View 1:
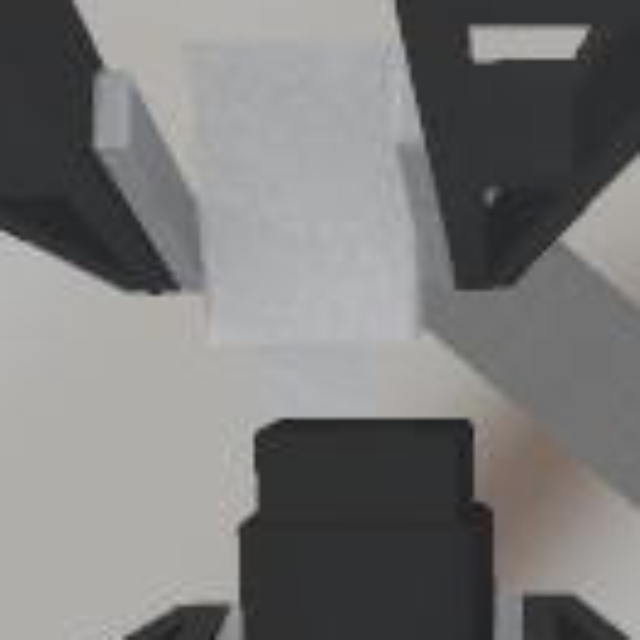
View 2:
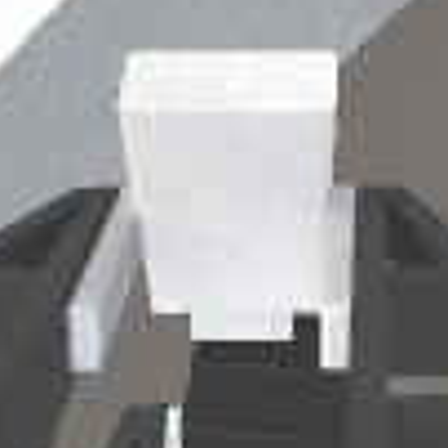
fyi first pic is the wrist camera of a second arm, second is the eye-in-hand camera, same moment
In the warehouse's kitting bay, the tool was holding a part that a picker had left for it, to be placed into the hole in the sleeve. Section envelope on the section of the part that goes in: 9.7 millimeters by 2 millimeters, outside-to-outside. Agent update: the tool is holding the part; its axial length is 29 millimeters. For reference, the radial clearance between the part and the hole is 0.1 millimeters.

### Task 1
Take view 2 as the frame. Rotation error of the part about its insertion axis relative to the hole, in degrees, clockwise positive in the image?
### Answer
-7.1
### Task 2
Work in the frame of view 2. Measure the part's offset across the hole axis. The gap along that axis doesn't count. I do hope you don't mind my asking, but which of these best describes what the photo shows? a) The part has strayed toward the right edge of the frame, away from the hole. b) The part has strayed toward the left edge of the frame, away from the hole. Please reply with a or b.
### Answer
b
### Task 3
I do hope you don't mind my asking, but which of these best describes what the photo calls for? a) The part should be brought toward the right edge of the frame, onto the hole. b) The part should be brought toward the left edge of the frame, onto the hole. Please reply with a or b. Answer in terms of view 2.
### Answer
a
